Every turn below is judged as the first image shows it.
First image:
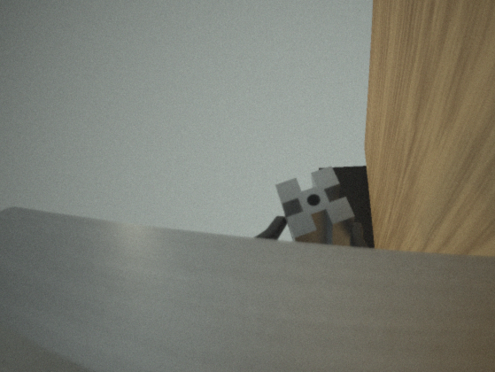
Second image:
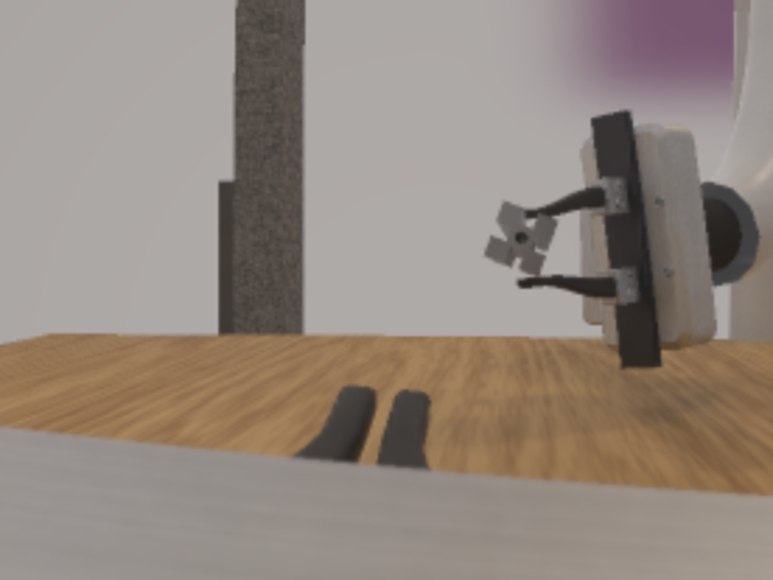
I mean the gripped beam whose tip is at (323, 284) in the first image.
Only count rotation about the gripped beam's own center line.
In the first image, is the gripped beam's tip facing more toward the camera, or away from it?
Away

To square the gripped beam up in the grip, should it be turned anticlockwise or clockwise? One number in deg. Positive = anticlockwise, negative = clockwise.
-27
